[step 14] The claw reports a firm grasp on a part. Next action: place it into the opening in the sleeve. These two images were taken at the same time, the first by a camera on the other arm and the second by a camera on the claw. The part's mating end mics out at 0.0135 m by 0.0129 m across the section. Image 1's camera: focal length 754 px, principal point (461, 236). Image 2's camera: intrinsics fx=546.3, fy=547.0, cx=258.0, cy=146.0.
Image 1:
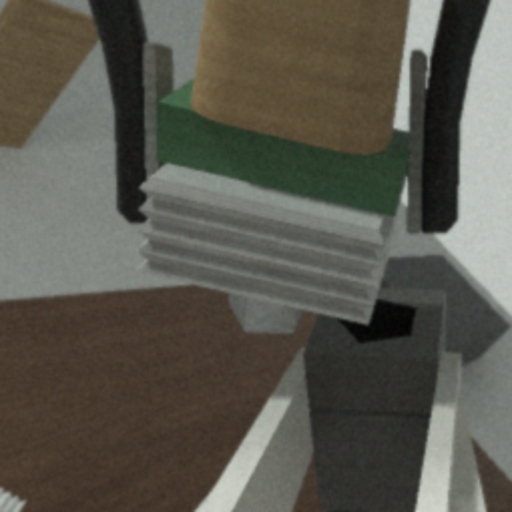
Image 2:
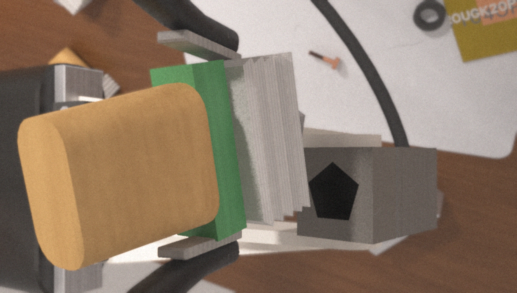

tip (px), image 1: (267, 314)
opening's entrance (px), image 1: (379, 319)
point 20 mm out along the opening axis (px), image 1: (375, 228)
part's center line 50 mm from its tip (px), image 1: (306, 40)
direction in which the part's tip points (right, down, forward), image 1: [-0.23, 0.86, 0.45]
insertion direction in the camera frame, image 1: [-0.01, 0.88, 0.47]
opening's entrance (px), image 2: (332, 193)
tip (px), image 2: (286, 123)
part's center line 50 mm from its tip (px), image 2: (137, 168)
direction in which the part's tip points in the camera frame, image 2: [0.62, -0.21, 0.75]
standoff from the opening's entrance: 7.1 mm
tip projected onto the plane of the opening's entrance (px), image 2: (302, 124)
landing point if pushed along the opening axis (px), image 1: (271, 346)

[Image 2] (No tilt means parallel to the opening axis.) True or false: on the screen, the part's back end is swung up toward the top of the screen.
False

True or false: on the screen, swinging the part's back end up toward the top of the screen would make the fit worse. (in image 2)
False

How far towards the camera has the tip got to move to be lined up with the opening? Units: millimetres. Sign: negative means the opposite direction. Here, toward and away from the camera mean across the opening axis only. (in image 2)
9.6

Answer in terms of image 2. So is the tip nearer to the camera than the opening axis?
no

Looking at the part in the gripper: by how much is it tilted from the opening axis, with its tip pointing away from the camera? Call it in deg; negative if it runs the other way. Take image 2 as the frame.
1

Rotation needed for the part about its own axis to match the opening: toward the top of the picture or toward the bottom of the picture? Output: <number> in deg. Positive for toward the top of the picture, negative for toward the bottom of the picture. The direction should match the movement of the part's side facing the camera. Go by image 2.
1

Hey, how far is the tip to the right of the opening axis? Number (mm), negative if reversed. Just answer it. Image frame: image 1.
-20.2

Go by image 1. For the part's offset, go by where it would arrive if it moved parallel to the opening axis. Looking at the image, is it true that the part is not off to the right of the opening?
Yes
